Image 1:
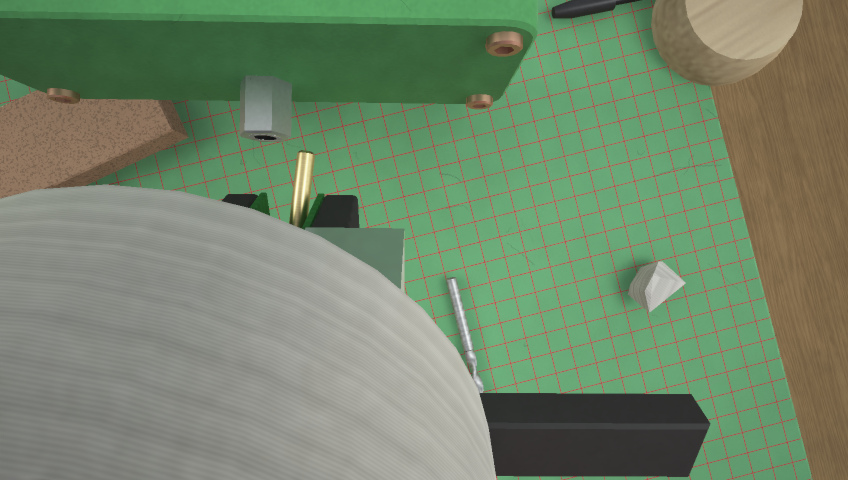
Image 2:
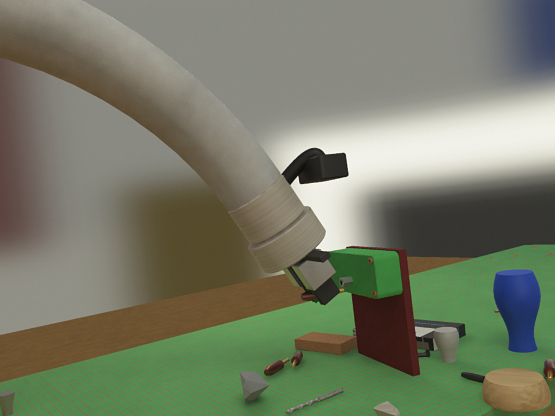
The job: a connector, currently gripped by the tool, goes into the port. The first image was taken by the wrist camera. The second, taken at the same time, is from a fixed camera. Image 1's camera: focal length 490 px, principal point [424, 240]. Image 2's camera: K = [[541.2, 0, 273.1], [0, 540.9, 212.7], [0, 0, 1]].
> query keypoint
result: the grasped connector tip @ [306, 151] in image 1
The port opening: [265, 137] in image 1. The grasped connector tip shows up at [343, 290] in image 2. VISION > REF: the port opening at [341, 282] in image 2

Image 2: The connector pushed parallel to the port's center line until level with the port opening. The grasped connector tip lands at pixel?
[345, 289]
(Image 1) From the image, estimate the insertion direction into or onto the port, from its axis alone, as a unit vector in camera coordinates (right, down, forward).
[0.01, -1.00, 0.01]
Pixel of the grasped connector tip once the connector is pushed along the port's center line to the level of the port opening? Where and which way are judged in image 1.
[306, 144]
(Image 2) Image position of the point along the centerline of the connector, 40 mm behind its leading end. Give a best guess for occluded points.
[307, 296]
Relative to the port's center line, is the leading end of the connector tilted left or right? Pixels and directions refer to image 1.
Right
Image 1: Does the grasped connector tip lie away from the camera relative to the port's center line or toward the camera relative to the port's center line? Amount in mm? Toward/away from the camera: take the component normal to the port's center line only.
Away, 5 mm
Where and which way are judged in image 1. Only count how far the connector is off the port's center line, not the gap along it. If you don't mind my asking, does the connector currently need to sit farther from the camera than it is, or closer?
closer
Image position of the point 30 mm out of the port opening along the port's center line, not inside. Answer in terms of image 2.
[315, 287]
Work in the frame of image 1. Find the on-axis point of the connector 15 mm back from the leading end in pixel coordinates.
[298, 217]
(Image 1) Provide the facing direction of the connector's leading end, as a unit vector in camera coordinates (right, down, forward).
[0.11, -0.99, 0.02]
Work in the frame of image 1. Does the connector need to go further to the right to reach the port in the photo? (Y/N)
N
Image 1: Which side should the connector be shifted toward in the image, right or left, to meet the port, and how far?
Left, 9 mm
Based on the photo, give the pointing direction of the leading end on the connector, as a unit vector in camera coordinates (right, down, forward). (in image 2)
[0.96, -0.12, 0.26]
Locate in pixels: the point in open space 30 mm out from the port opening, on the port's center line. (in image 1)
[263, 279]
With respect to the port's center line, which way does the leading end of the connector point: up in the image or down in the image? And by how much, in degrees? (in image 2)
Down, 1°
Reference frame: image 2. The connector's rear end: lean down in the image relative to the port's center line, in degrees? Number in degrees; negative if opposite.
-1
